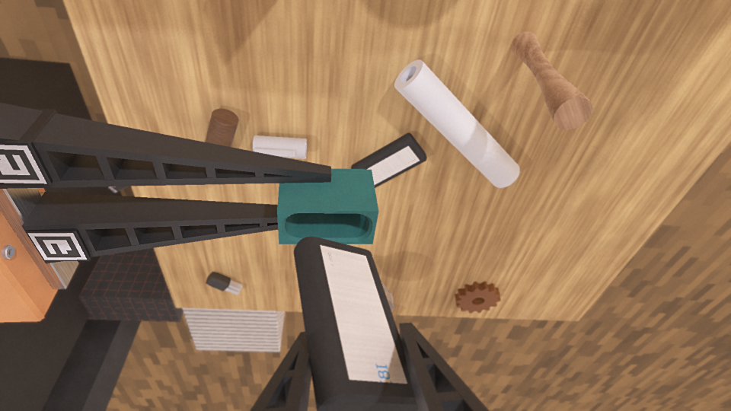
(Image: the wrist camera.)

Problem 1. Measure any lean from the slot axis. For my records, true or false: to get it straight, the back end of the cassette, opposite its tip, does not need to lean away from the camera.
False

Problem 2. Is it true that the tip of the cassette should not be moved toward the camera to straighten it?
No

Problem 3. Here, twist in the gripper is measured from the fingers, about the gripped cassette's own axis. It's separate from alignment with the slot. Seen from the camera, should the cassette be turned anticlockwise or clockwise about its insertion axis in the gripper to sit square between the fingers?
Anticlockwise

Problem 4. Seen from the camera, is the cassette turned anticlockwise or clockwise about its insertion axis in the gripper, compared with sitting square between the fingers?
Clockwise

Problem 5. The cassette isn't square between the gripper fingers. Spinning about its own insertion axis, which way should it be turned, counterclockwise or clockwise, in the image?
counterclockwise

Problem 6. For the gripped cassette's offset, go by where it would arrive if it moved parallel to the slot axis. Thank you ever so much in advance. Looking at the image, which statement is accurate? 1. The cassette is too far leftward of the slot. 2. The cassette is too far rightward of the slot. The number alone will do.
2

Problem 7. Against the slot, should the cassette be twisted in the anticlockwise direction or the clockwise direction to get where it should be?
anticlockwise

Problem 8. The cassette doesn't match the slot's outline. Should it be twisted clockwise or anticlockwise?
anticlockwise

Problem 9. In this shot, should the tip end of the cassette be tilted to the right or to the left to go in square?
It should be tilted to the right.

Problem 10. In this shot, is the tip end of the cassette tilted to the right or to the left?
It's tilted to the left.

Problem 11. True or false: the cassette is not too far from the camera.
False

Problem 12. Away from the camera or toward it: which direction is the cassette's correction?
Toward the camera.
